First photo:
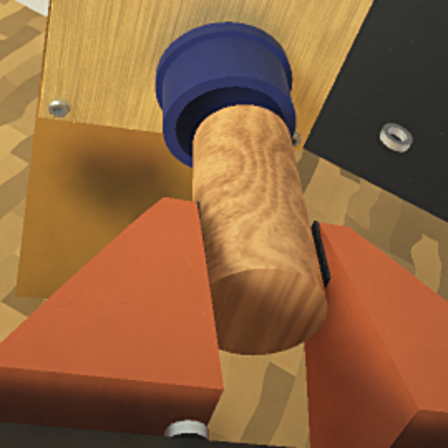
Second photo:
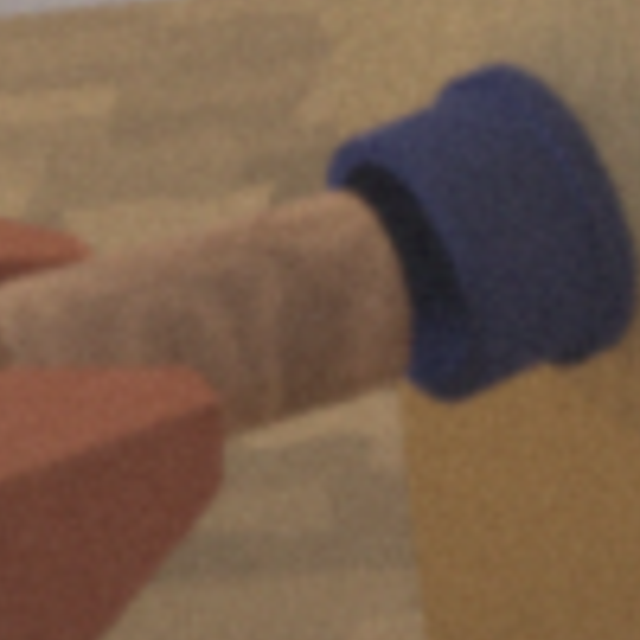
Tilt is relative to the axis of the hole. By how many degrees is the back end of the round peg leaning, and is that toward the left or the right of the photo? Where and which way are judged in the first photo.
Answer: 1.9°, toward the left.

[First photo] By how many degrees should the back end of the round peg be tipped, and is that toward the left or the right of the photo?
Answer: 1.9°, toward the right.

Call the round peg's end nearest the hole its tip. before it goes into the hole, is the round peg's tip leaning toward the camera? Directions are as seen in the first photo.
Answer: no

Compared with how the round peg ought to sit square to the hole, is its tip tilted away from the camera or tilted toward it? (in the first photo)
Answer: Away from the camera

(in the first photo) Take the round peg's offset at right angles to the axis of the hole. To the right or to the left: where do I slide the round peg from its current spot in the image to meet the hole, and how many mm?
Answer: To the left, 2.3 mm
